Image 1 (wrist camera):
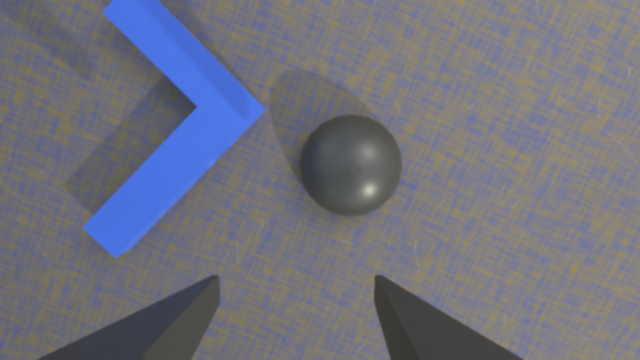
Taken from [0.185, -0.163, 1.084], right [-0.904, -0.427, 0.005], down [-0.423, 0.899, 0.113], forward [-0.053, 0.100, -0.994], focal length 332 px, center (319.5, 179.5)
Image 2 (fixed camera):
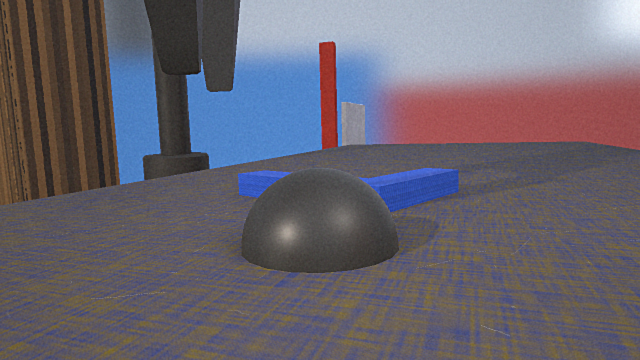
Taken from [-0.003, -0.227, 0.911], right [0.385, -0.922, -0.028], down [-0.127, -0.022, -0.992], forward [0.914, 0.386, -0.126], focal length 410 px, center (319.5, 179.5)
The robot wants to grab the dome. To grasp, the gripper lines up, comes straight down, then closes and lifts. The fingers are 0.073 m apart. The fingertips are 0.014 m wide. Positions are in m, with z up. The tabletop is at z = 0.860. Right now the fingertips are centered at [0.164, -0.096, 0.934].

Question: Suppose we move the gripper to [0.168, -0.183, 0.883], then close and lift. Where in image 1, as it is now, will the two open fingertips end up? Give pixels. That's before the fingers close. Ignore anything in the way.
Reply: [296, 122] and [418, 122]

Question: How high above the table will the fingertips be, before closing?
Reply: 0.023 m

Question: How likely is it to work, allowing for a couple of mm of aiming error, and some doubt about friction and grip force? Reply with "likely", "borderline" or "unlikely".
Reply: unlikely

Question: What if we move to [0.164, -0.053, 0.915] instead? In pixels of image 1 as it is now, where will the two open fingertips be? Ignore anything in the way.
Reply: [198, 341] and [333, 341]

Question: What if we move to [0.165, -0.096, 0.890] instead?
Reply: [240, 256] and [361, 256]

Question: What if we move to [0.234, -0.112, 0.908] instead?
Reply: [125, 188] and [262, 188]

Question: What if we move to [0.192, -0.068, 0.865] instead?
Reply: [195, 263] and [302, 262]

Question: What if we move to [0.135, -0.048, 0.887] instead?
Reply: [254, 341] and [370, 340]

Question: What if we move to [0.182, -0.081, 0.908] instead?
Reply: [193, 279] and [325, 278]

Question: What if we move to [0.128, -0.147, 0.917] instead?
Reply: [333, 217] and [475, 216]

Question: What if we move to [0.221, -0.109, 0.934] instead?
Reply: [117, 215] and [276, 215]
